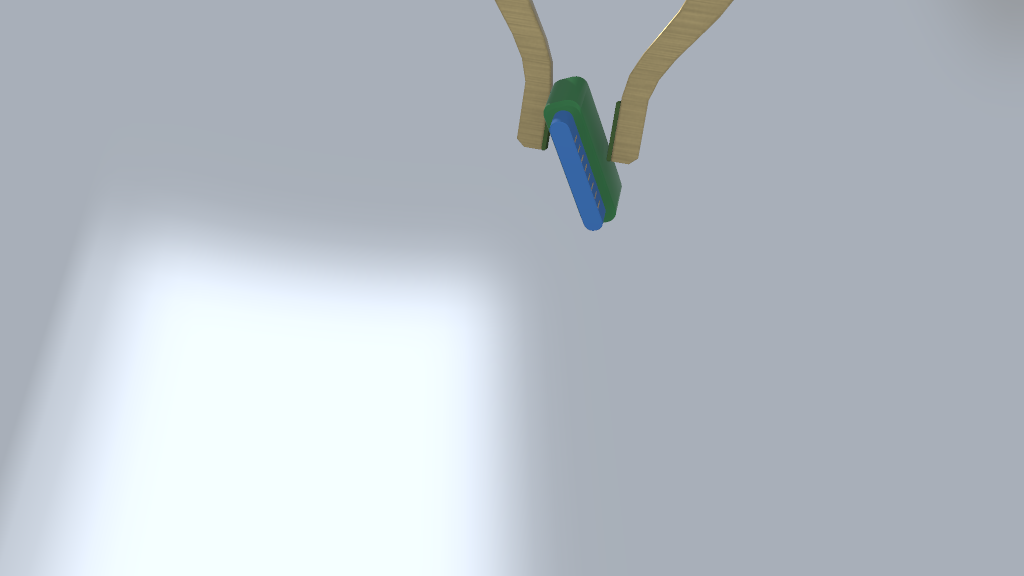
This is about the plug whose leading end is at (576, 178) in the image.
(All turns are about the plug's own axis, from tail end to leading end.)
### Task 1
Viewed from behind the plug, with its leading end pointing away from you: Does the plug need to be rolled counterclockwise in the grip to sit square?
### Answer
yes
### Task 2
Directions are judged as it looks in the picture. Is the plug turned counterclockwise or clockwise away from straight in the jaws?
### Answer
counterclockwise
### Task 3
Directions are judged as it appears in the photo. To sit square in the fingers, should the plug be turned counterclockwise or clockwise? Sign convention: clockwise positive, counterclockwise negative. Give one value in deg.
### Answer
24
